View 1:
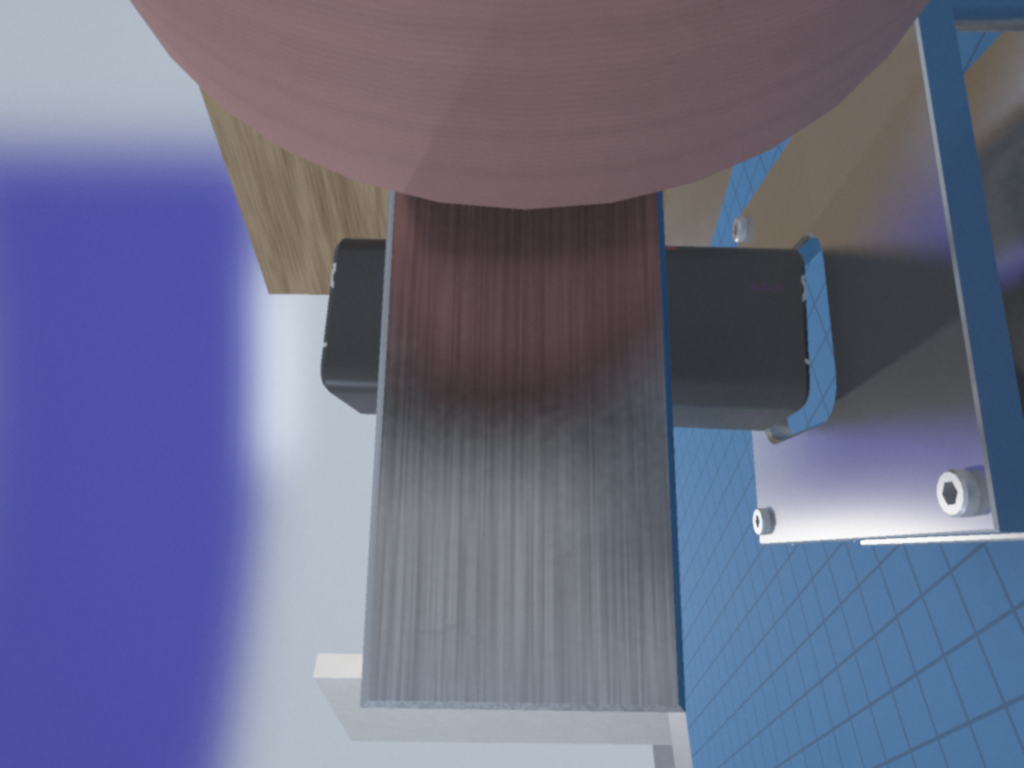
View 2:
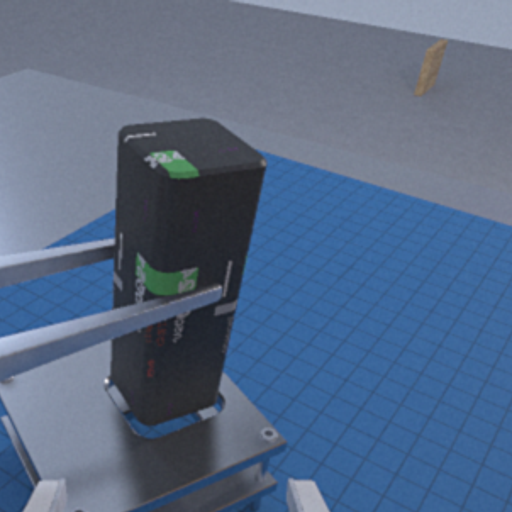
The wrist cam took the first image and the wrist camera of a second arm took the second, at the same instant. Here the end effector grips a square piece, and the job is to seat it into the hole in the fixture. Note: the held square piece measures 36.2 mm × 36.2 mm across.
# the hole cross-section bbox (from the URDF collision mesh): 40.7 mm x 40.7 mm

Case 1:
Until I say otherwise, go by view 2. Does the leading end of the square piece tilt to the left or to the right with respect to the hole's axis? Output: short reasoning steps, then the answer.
Leading end at (162,389)
50 mm back along its center line: (174,290)
If it were straight, that would be at (164,288)
The difference has a component of 10.4 px to the right
At about 2.76 px/mm, that's 10.4 / 2.76 = 3.8 mm
Its tail end leans asin(3.8 / 50) = 4° that way, so its leading end points to the left
Final answer: left
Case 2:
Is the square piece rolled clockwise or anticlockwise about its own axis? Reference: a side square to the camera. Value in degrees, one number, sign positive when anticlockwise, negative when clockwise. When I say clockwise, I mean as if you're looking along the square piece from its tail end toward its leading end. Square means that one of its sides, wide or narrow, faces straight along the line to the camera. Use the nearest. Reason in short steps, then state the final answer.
Across its leading end, its midline runs from (126,400) to (197,379)
Square to the camera, that would run from (122,384) to (202,394)
So it's rolled about 32° anticlockwise
Final answer: 32
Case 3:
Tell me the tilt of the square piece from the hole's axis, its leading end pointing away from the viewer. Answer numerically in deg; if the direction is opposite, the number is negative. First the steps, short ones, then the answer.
If it were straight, the square piece would be seen about 47° from end-on
It's seen about 46° from end-on
Its tail end leans 47 - 46 = 1° toward the viewer, so its leading end points away from the viewer
Final answer: 1
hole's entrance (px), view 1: (789,344)
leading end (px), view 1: (782,345)
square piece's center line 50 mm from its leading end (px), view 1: (566,338)
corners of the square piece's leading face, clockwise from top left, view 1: (803,247), (811,401), (763,429), (759,301)
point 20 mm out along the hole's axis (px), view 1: (703,343)
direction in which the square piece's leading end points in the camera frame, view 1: [1.00, 0.04, -0.07]
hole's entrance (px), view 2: (164,392)
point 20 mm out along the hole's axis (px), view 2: (164,356)
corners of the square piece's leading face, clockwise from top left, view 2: (109,374), (178,355), (217,404), (144,428)
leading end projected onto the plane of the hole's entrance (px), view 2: (162,392)
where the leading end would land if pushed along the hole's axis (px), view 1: (790,345)
